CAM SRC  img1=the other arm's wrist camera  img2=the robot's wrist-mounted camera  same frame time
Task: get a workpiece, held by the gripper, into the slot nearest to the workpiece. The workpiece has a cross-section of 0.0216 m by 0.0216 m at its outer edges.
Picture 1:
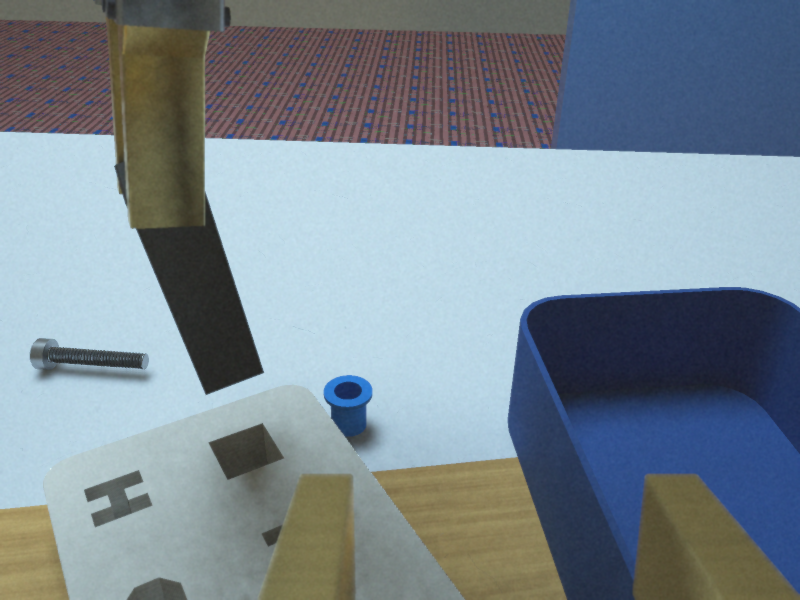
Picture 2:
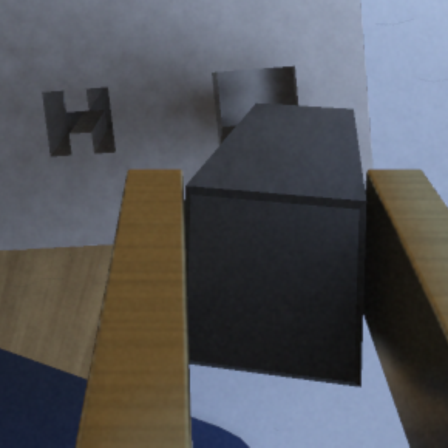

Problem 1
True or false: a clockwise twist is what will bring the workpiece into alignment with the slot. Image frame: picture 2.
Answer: False
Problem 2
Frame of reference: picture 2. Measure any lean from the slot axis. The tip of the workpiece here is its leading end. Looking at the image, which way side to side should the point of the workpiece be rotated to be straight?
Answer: Left
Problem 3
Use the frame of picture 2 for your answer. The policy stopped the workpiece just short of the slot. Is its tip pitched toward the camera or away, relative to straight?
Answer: Its tip is pitched away from the camera.
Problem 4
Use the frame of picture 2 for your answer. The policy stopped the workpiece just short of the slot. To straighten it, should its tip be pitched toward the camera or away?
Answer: Its tip should be pitched toward the camera.
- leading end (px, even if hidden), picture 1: [228, 365]
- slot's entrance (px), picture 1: [245, 450]
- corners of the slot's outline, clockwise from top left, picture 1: [208, 442], [262, 423], [284, 458], [227, 480]
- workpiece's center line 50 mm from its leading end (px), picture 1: [189, 261]
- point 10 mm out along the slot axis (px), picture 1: [243, 430]
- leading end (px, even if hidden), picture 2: [302, 153]
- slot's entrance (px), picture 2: [256, 109]
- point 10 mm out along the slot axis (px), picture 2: [257, 121]
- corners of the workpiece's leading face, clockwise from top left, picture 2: [259, 106], [349, 112], [347, 202], [257, 194]
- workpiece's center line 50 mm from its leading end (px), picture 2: [288, 211]
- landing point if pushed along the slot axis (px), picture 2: [294, 108]
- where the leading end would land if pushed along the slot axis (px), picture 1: [238, 434]
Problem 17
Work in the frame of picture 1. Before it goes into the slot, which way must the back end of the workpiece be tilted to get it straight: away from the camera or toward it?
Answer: The back end must be tilted 8.2° away from the camera.
